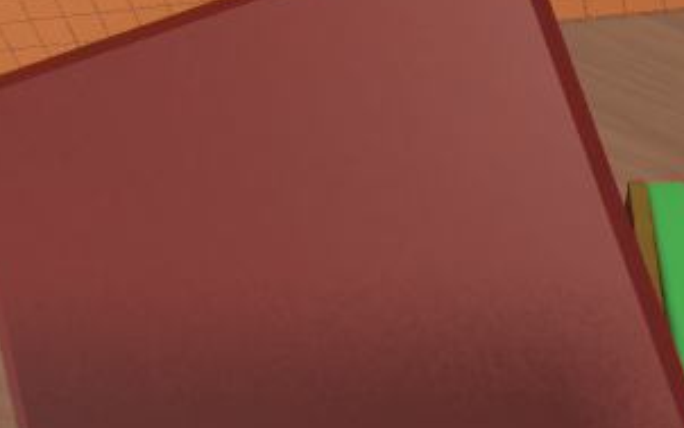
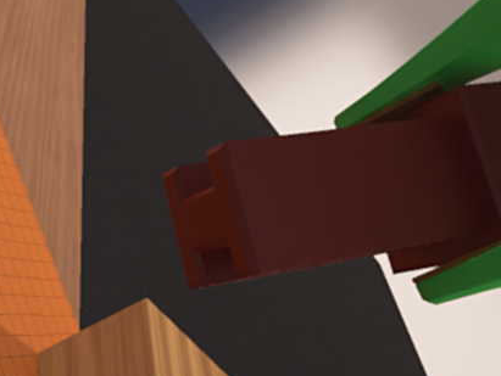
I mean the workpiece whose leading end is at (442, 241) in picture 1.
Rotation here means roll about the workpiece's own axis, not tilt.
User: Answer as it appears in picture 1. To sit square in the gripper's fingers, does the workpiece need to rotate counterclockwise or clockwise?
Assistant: clockwise

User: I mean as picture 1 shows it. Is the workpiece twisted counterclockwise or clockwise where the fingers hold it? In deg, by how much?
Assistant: 18° counterclockwise

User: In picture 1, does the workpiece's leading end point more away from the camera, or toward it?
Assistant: away

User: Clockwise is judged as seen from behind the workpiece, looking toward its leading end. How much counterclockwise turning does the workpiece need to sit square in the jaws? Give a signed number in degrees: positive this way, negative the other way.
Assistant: -18
